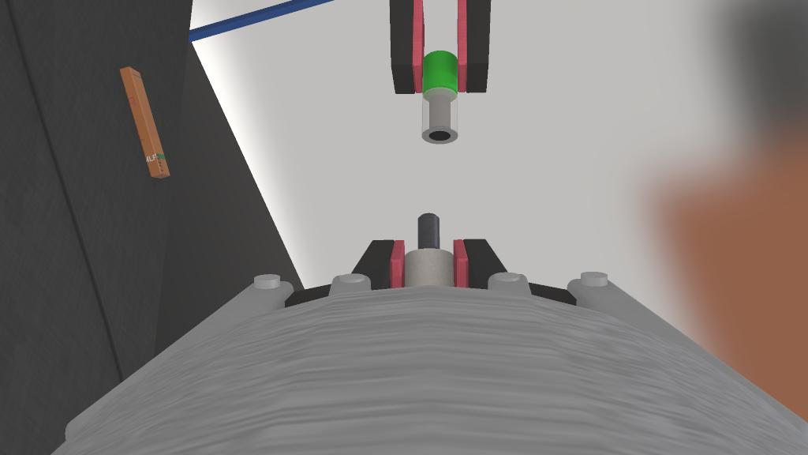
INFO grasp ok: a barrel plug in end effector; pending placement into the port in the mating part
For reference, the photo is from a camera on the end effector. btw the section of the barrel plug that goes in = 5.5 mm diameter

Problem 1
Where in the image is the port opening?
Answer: x=439, y=135

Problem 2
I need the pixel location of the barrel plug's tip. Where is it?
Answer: x=428, y=215

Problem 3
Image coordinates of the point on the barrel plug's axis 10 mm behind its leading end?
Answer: x=428, y=252

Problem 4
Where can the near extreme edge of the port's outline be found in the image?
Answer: x=439, y=130

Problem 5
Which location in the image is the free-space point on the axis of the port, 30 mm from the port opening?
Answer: x=439, y=241

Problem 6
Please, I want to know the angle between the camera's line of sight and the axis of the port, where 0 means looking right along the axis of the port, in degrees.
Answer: 63

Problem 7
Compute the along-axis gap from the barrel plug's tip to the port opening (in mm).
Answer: 23

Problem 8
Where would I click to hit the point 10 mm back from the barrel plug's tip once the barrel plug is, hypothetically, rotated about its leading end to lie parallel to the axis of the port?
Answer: x=428, y=253

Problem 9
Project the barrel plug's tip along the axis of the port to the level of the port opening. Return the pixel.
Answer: x=429, y=133

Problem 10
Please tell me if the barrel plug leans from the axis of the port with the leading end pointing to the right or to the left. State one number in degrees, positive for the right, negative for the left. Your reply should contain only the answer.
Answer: -1

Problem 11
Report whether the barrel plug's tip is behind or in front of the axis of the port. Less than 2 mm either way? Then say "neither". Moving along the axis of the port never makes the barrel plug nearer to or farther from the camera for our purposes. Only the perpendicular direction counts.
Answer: neither

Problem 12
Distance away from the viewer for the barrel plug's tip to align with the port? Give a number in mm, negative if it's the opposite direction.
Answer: 1

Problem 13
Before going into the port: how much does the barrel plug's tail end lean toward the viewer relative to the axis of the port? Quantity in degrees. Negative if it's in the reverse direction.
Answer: 2

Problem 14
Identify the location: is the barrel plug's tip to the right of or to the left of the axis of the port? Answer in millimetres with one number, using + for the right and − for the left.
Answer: -3
